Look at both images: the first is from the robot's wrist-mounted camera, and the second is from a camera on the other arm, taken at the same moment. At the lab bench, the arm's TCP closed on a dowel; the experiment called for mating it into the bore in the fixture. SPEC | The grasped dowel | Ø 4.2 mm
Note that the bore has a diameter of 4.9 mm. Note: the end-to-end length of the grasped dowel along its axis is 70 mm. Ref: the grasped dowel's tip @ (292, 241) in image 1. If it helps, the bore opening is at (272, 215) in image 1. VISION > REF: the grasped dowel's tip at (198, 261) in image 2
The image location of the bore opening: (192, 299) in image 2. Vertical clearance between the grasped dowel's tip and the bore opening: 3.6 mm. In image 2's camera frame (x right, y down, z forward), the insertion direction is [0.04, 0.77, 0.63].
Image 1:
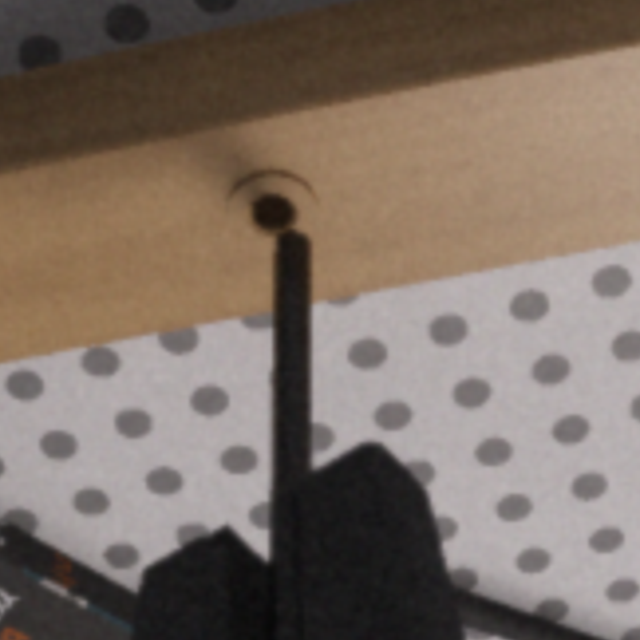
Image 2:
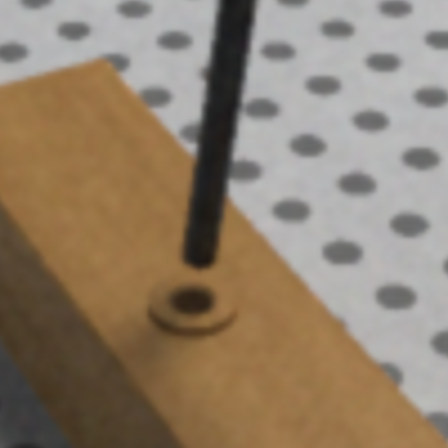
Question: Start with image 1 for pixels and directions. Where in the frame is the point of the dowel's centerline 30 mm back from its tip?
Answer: (291, 430)

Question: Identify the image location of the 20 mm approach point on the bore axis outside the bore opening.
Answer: (275, 318)

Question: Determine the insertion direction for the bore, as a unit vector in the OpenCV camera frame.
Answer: [0.00, -0.60, 0.80]

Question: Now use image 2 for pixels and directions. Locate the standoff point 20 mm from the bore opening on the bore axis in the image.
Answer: (196, 157)

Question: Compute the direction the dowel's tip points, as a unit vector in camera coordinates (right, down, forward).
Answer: [-0.06, 0.77, 0.64]

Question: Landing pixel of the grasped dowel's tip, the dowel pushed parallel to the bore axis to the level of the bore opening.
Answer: (197, 286)

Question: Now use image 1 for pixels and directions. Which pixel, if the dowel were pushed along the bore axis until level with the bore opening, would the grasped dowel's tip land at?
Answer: (291, 223)

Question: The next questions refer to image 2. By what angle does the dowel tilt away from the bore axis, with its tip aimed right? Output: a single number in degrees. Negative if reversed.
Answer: -6

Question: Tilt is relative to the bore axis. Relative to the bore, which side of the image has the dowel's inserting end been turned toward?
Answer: Left

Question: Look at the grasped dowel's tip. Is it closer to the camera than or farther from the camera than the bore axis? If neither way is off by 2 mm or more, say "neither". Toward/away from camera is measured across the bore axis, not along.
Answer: Farther

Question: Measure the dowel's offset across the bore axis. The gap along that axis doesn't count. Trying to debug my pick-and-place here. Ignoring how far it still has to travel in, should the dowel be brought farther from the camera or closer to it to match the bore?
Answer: Closer
